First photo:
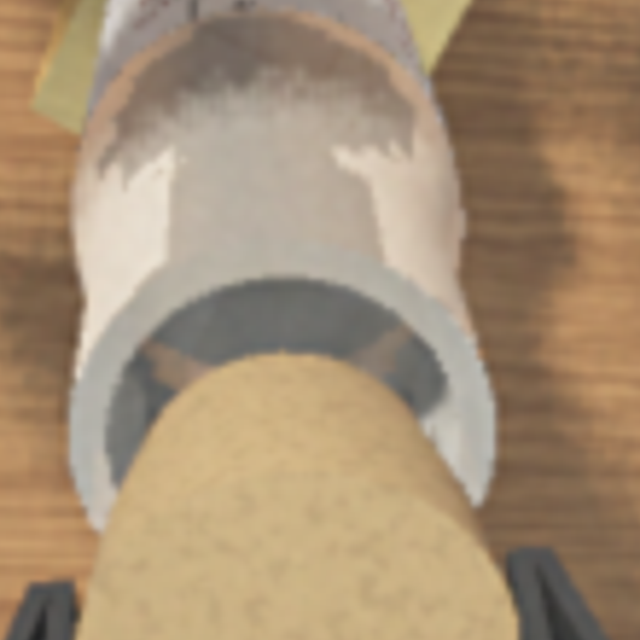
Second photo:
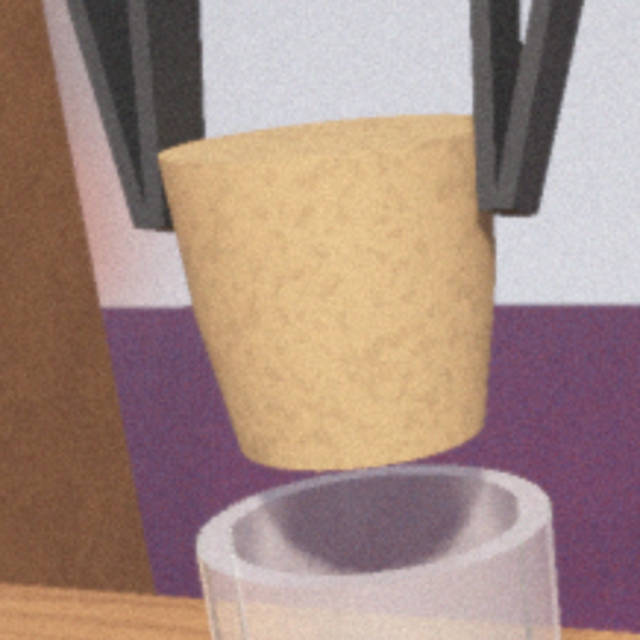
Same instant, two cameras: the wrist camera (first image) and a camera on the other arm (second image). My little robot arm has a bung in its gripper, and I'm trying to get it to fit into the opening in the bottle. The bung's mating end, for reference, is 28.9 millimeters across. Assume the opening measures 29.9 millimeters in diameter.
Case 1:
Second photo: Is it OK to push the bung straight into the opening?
Yes. It's lined up and straight, so slide it straight in.
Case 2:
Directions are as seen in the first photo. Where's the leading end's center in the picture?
(287, 493)
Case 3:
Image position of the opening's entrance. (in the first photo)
(284, 443)
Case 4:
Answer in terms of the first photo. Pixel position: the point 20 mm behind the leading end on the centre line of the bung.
(296, 615)
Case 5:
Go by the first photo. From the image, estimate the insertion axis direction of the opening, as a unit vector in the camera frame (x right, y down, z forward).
[-0.09, -0.48, 0.87]
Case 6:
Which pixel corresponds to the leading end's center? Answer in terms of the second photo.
(363, 431)
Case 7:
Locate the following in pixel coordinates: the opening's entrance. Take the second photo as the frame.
(374, 520)
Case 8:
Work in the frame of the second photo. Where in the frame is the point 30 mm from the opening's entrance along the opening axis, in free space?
(335, 216)
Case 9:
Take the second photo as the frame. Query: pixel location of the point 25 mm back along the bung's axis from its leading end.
(330, 169)
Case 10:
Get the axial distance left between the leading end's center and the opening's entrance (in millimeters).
9.2 mm
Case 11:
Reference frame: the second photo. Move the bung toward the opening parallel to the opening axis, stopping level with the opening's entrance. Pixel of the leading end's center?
(374, 520)
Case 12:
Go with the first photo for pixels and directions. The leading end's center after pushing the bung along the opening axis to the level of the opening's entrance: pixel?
(284, 444)
